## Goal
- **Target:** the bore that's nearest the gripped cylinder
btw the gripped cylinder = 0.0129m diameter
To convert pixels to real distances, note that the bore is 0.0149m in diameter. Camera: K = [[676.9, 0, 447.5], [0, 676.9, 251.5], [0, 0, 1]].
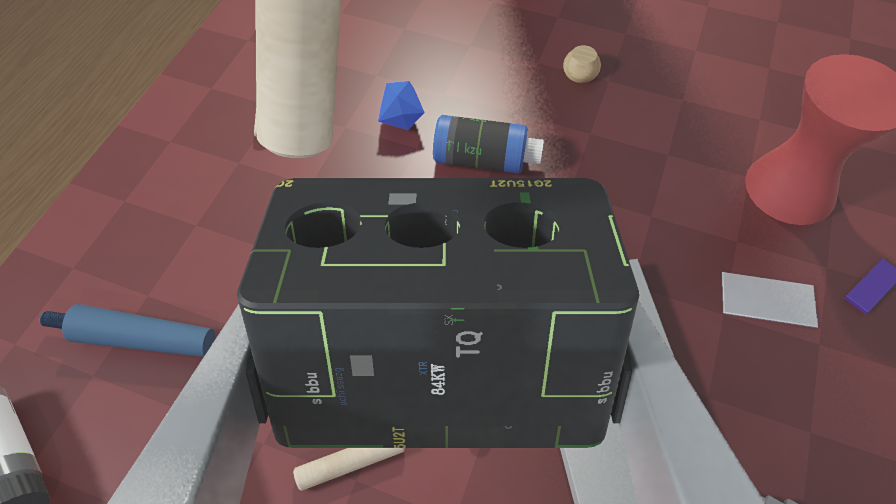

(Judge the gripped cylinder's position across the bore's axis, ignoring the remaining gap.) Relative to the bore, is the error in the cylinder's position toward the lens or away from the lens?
Toward the lens
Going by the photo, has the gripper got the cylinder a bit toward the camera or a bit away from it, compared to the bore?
A bit toward the camera, 0.8 mm.
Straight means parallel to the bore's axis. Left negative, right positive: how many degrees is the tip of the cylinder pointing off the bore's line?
-9°
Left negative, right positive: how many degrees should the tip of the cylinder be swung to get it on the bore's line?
9°
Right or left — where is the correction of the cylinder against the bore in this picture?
Right
